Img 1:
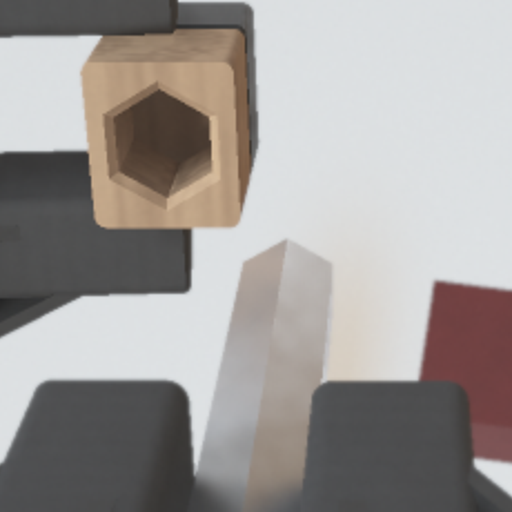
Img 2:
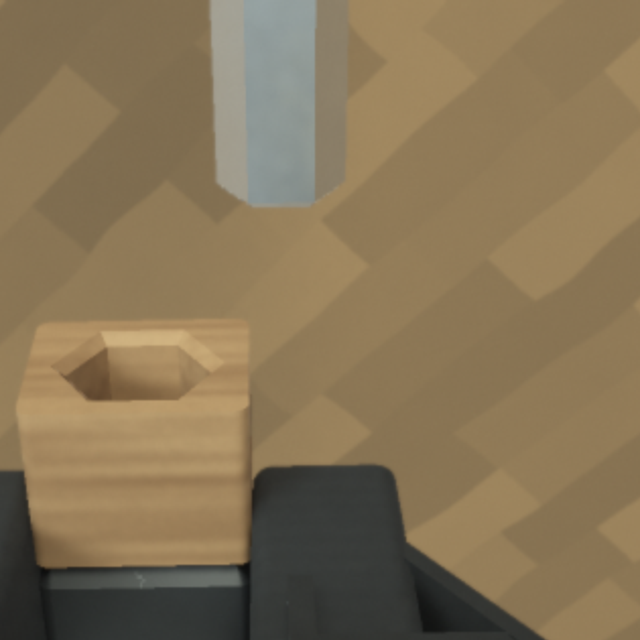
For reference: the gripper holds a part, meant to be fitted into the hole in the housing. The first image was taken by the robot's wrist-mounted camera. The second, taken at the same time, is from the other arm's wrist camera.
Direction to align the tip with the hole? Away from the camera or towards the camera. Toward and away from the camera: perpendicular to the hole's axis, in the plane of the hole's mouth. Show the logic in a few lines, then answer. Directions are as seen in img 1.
Img 1: tip at (288, 284), hole at (162, 147)
Img 2: tip at (281, 189), hole at (137, 364)
Let g be the gap along the axis, d the offset away from img 1's camera, and s the offset to the right in img 1
s ≈ 13.6 mm
In img 1 it looks 6.1 mm out along the axis: 0.32 g + 0.94 d - 0.14 s = 6.1
In img 2 it looks 11.3 mm out along the axis: 0.89 g - 0.18 d + 0.42 s = 11.3
Solving: g = 7.5 mm, d = 6.0 mm
Answer: towards
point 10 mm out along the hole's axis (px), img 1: (147, 184)
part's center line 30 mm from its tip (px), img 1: (264, 446)
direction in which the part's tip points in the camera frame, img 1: [0.02, -0.54, 0.84]
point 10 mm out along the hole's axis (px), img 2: (126, 218)
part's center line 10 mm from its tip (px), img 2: (279, 40)
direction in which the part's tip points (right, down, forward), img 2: [0.02, 0.81, 0.59]
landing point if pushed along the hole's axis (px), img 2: (282, 289)
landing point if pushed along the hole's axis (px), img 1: (293, 253)
